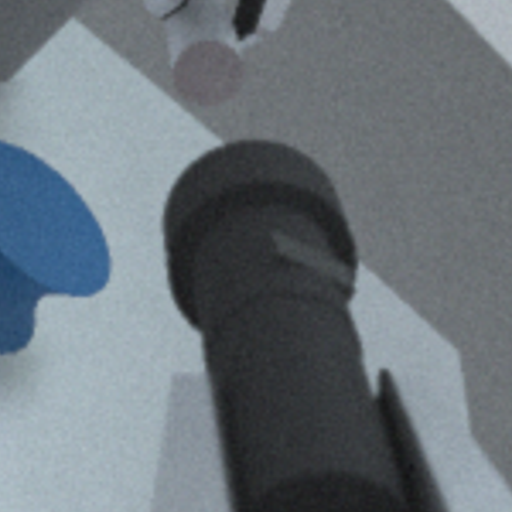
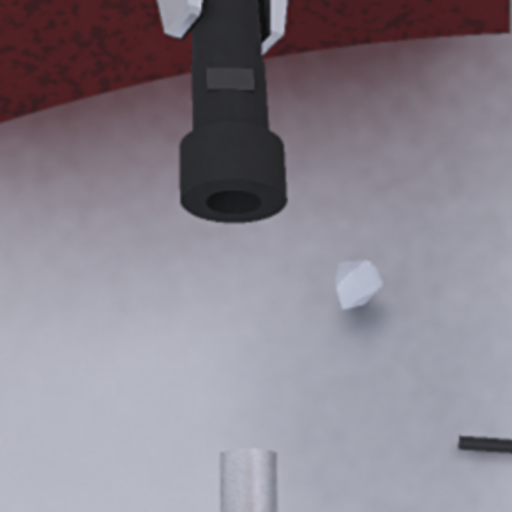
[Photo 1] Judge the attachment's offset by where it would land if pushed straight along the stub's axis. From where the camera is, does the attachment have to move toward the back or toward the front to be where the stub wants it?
back
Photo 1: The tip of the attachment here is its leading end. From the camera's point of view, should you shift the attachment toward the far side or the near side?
The far side
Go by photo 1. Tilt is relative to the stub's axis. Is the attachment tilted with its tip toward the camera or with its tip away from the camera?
It's tilted 3.3° with its tip away from the camera.
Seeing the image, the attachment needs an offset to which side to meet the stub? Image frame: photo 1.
The left
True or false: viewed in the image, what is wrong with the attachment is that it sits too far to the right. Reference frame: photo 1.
True
